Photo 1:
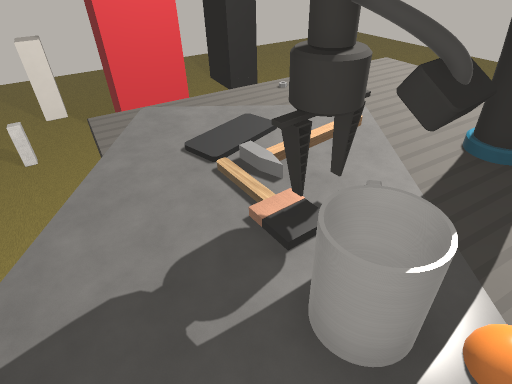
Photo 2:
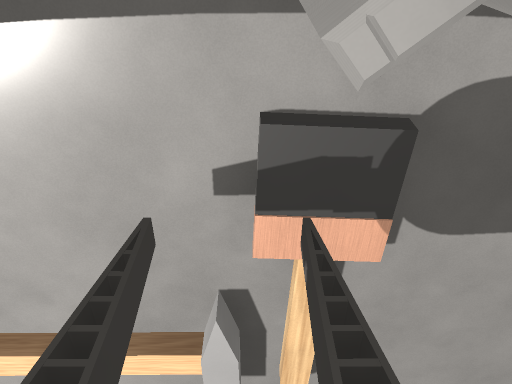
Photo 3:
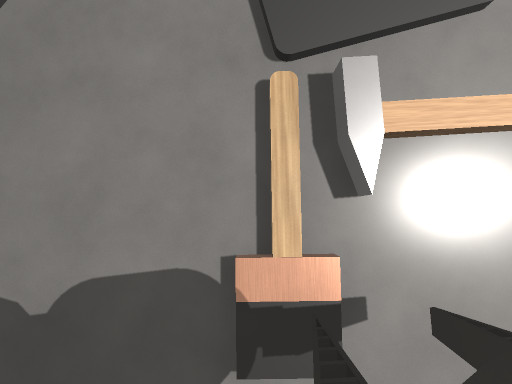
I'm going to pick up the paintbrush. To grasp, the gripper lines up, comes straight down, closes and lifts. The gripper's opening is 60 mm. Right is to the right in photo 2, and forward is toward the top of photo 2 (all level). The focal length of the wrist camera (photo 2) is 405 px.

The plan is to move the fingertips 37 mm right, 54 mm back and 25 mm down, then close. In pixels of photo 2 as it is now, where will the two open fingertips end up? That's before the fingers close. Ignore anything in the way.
(247, 279) and (360, 279)

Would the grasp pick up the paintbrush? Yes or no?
Yes
